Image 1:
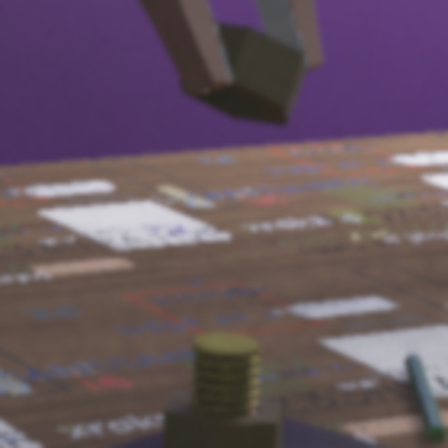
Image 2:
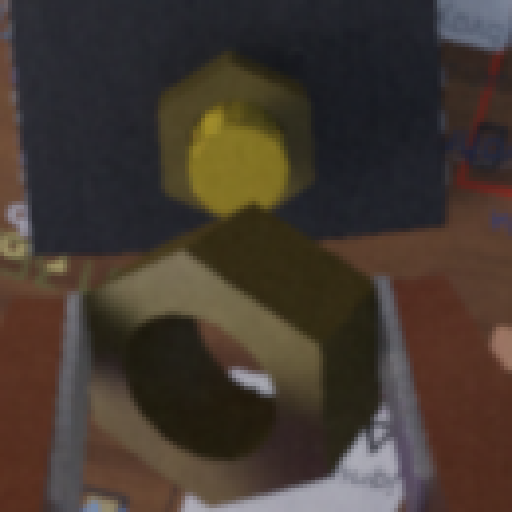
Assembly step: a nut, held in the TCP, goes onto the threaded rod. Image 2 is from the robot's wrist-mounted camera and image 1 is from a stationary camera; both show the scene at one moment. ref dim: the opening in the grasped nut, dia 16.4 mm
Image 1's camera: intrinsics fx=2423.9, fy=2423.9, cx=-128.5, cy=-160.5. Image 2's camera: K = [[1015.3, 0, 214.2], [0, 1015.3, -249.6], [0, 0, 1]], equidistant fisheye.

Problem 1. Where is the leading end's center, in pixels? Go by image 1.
[232, 100]
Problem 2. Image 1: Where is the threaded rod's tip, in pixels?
[226, 342]
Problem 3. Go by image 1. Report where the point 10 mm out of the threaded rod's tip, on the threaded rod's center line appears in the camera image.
[228, 299]
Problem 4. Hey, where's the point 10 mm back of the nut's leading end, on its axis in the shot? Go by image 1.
[246, 61]
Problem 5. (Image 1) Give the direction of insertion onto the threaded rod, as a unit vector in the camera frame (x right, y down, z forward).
[-0.03, 1.00, 0.08]
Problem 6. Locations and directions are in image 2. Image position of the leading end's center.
[265, 328]
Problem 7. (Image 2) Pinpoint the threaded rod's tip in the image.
[239, 172]
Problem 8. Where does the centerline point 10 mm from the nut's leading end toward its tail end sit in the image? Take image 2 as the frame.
[216, 372]
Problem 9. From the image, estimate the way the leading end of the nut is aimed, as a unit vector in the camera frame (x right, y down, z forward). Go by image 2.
[0.51, 0.03, 0.86]
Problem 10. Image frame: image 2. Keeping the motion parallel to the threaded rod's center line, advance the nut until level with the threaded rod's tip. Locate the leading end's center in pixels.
[244, 174]
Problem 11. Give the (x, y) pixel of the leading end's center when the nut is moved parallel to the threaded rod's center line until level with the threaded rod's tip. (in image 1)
[223, 342]
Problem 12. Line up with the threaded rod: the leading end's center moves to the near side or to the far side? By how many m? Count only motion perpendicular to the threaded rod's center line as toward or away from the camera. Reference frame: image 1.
0.0003 m to the far side
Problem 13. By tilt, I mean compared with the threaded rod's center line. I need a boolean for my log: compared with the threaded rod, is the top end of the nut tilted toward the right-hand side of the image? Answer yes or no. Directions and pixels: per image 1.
yes
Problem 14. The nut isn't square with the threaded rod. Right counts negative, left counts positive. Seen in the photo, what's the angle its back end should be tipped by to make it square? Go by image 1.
16°
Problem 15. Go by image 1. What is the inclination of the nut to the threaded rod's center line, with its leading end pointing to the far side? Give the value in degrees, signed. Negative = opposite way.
-27
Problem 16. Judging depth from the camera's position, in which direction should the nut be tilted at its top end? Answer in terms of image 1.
Toward the camera's position
